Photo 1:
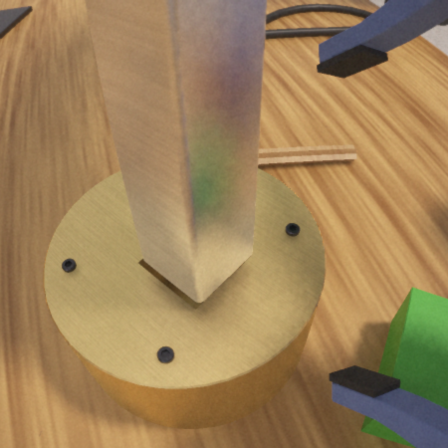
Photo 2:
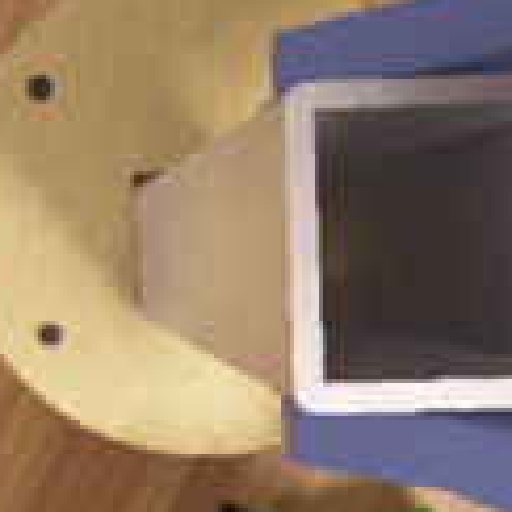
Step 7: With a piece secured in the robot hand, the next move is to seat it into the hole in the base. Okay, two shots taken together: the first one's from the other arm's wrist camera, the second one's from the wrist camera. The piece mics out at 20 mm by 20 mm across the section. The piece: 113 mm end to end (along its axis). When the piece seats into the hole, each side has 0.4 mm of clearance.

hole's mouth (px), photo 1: (194, 259)
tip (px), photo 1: (197, 254)
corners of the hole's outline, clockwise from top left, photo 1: (137, 262), (193, 216), (251, 255), (195, 309)
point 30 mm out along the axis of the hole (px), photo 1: (183, 173)
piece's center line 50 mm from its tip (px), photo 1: (181, 74)
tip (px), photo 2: (205, 252)
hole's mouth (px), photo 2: (204, 238)
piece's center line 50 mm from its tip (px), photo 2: (267, 249)
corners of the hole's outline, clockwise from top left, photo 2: (131, 172), (271, 166), (276, 304), (136, 310)
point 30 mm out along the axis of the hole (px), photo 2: (235, 232)
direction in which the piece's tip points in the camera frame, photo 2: [0.04, -0.02, 1.00]
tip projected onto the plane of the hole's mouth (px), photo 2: (201, 252)
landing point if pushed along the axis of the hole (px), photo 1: (198, 265)
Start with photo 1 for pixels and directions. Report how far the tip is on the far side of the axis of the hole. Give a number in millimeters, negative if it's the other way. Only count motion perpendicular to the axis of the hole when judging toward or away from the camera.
-1.9
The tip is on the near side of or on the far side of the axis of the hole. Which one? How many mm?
near side, 1.9 mm
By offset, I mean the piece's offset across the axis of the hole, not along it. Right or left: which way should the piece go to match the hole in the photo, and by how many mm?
Left, 1.0 mm
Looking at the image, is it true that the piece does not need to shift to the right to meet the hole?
Yes
